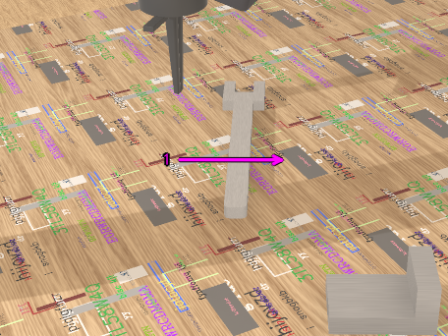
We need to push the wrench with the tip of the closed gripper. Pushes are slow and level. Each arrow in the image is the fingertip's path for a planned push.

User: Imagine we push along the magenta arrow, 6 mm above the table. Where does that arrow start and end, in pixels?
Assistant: From (179, 159) to (281, 159)

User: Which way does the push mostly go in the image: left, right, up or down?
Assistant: right

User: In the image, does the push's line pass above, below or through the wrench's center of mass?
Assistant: Below it

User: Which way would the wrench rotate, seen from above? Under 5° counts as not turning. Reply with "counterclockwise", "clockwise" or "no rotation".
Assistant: counterclockwise
